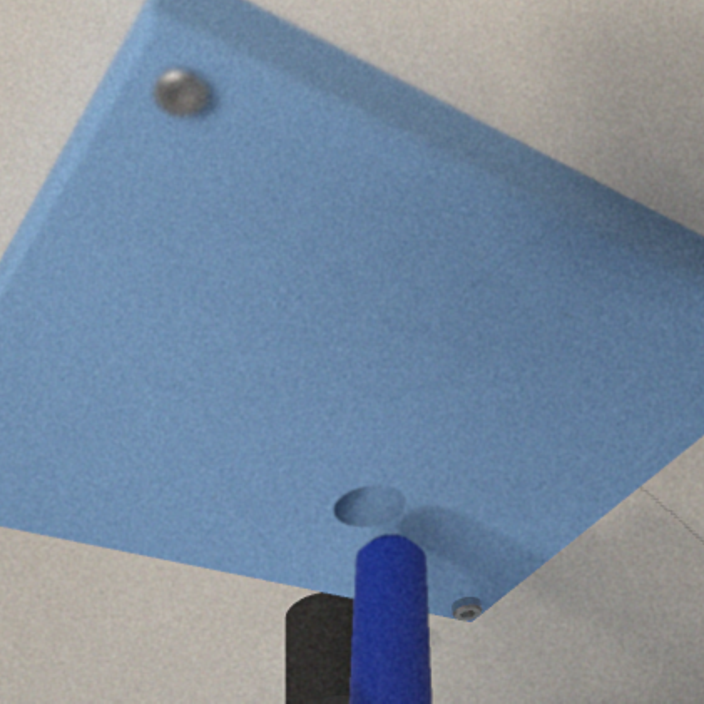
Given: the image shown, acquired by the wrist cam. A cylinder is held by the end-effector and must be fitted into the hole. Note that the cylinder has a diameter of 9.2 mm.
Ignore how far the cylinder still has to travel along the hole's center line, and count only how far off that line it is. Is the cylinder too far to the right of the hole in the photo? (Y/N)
Y
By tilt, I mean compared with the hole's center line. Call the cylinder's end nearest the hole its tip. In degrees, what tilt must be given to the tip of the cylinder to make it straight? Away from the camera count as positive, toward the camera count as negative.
-5°
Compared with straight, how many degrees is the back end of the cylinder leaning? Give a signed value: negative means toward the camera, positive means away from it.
-5°
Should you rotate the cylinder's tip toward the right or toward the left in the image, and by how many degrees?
Toward the left, 7°
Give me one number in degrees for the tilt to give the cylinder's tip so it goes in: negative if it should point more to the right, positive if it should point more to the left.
+7°
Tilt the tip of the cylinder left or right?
Left
